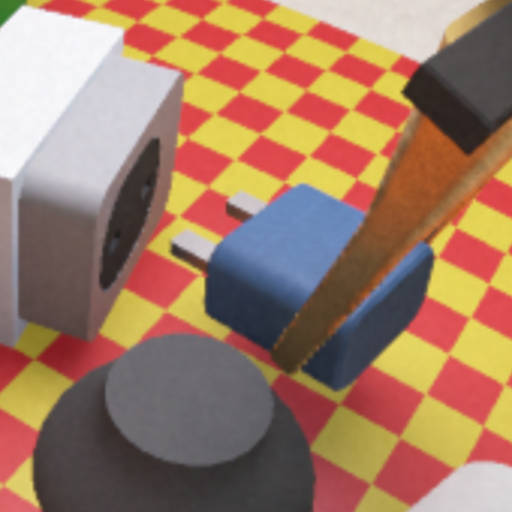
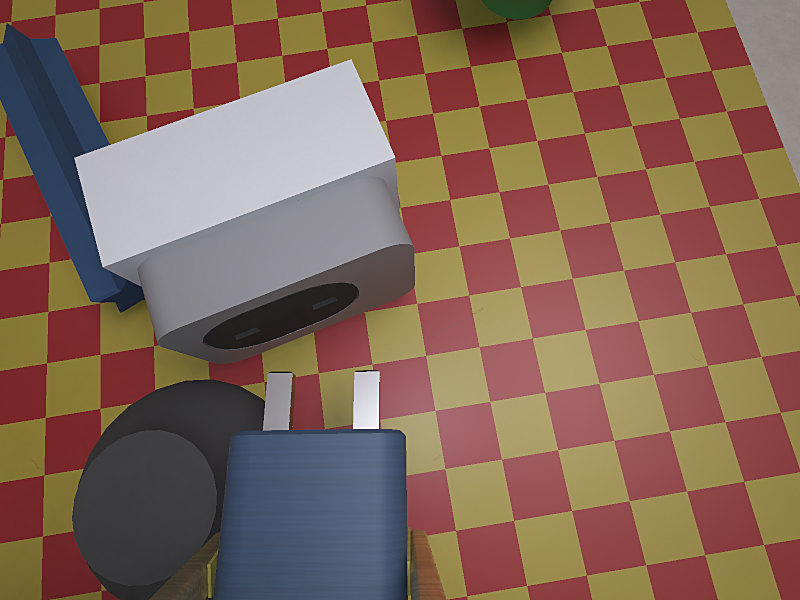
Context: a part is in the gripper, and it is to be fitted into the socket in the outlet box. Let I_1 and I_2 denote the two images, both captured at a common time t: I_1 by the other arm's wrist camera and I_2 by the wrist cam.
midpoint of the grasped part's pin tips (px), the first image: x=205, y=220
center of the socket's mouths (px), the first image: x=131, y=213
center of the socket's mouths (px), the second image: x=285, y=318
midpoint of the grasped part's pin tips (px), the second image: x=324, y=372
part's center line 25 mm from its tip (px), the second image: x=320, y=475
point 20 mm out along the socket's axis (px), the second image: x=310, y=389
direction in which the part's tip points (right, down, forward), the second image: [-0.01, -0.94, 0.35]
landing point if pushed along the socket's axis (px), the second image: x=302, y=311
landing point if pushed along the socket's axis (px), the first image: x=138, y=200
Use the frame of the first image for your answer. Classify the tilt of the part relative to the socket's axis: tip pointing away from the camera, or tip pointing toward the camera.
away
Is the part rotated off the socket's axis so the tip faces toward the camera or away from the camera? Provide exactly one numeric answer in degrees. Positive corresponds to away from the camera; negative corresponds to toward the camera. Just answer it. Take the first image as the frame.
20
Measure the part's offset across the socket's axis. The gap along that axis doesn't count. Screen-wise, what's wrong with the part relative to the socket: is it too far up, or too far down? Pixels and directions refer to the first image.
It's too far up on the screen.
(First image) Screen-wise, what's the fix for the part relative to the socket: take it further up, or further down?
Take it further down on the screen.
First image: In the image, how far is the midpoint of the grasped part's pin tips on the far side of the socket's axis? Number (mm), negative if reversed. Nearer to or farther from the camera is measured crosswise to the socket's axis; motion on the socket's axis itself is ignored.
3.6
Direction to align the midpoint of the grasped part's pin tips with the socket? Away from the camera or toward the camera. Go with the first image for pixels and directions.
toward
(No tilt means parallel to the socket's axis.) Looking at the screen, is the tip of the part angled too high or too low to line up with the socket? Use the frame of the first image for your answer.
Too high
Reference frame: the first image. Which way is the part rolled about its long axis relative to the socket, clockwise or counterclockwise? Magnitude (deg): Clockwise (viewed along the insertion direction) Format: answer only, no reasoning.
clockwise, 2°
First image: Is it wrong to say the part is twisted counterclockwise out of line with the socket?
Yes
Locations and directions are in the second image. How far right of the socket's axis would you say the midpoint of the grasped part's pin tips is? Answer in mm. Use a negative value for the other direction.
4.9
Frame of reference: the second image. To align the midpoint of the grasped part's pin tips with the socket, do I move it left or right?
left
